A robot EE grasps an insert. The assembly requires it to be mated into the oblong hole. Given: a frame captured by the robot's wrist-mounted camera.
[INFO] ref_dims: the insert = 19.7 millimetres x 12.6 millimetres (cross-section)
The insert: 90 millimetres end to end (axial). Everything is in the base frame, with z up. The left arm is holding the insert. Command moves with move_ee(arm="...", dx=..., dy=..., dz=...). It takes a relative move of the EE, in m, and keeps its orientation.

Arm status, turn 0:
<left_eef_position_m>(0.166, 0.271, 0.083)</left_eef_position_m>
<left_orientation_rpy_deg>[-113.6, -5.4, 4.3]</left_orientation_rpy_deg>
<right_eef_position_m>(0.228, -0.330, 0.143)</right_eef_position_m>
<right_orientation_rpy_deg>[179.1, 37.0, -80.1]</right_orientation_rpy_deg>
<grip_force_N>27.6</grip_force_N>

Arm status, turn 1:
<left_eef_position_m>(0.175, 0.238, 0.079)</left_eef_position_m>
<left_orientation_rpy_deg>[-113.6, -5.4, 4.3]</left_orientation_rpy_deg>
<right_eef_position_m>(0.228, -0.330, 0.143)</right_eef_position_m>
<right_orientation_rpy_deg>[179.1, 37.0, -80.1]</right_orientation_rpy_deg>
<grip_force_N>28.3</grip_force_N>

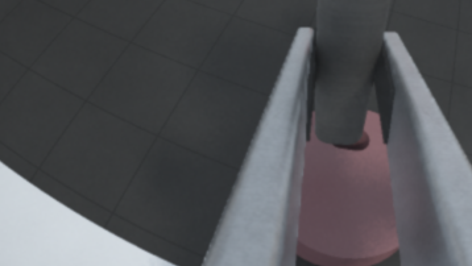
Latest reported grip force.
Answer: 28.3 N
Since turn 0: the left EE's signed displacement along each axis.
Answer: (0.009, -0.033, -0.004)
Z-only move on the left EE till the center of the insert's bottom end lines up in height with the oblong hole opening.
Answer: move_ee(arm="left", dx=0.000, dy=0.000, dz=-0.027)
